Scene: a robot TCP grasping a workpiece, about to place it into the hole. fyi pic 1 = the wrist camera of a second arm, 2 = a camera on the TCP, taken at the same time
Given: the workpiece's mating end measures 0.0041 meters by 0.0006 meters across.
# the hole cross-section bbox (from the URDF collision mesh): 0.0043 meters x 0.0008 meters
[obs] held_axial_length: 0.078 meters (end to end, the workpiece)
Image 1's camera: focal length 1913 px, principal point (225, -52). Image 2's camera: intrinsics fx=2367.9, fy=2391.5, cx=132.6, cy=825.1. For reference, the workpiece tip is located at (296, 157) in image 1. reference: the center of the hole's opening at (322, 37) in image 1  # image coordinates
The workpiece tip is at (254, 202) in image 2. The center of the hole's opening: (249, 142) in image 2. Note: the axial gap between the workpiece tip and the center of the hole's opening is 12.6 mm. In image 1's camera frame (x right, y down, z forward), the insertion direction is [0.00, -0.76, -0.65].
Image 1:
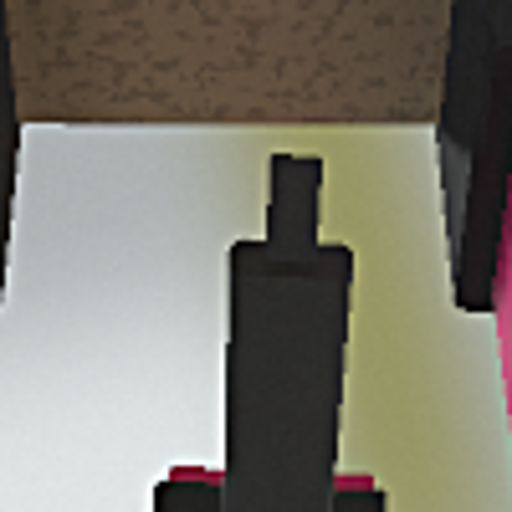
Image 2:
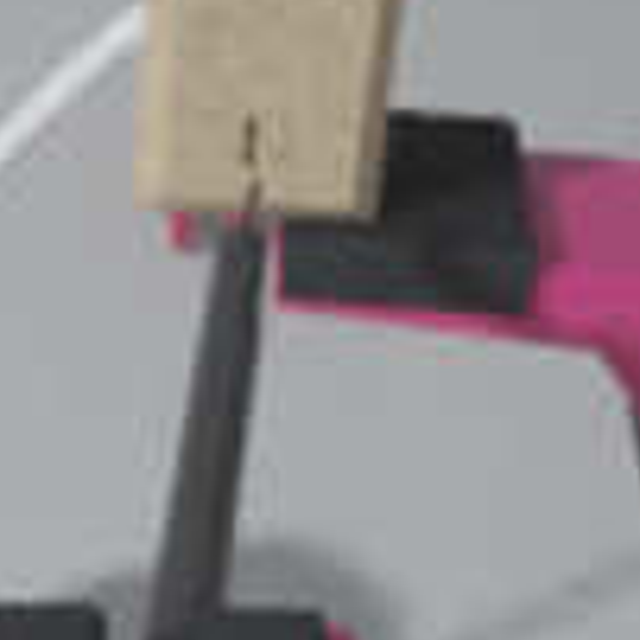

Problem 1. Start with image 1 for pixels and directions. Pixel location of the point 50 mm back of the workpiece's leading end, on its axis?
(279, 481)
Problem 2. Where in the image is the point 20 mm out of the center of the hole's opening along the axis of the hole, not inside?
(313, 223)
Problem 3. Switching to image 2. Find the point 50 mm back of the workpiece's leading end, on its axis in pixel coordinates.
(188, 609)
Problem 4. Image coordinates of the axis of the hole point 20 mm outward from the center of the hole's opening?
(254, 272)
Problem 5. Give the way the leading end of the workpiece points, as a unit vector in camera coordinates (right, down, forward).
[0.12, -0.67, 0.74]
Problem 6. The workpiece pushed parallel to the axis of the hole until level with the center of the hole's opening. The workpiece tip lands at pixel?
(251, 123)
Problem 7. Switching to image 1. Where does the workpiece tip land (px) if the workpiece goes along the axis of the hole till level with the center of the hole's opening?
(300, 37)
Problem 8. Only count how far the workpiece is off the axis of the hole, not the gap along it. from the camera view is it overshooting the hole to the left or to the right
to the left
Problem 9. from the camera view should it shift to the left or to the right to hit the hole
to the right
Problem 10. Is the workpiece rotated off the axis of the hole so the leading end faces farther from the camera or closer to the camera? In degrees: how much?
closer, 6°
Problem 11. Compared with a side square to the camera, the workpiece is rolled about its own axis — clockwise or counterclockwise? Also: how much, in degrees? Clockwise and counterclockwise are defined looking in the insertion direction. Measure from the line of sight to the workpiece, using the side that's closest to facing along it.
Hard to tell from this view: somewhere between 18° clockwise and 13° counterclockwise. A closer look or another angle would help.
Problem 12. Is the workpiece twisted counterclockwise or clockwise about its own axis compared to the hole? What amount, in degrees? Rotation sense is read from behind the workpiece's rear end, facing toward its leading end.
Unclear from this view: somewhere between 17° clockwise and 12° counterclockwise. A closer look or another angle would help.
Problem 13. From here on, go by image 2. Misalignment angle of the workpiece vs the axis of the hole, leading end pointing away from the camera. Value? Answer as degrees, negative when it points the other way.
1
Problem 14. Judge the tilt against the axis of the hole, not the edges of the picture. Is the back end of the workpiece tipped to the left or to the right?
left
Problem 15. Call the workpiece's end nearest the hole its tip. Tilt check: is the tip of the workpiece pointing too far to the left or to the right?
right
